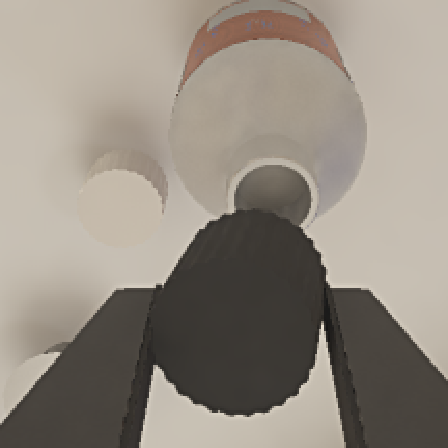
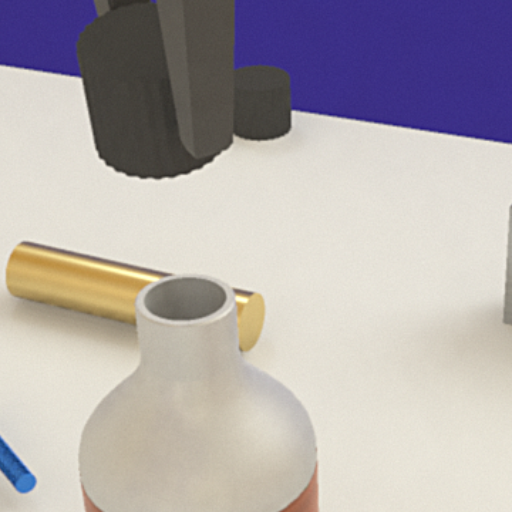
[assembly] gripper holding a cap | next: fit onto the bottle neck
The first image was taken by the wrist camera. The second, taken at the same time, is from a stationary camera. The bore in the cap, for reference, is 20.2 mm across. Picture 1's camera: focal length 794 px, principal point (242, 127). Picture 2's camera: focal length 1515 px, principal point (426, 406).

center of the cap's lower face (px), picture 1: (253, 278)
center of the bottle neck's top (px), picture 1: (272, 200)
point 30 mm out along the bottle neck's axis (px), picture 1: (278, 273)
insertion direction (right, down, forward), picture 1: [0.00, -0.33, 0.94]
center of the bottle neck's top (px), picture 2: (185, 298)
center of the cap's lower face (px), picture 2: (161, 137)
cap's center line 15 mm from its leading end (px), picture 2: (150, 67)
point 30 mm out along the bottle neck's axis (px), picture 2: (173, 161)
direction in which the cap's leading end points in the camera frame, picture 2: [0.00, 0.68, 0.74]
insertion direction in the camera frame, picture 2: [-0.02, 0.81, 0.59]
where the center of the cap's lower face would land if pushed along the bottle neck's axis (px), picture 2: (178, 313)
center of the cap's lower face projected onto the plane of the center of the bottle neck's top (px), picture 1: (252, 185)

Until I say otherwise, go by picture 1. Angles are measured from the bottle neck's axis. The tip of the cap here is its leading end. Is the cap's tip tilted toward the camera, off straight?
No.

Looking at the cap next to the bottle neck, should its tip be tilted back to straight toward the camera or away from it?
Its tip should be tilted back toward the camera.

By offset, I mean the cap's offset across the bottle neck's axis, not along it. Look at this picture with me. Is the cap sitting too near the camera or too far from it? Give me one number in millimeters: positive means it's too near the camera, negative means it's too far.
+3.5 mm

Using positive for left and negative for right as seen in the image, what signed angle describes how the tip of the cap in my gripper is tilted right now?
-9°

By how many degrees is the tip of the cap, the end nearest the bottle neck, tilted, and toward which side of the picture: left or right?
9° to the right
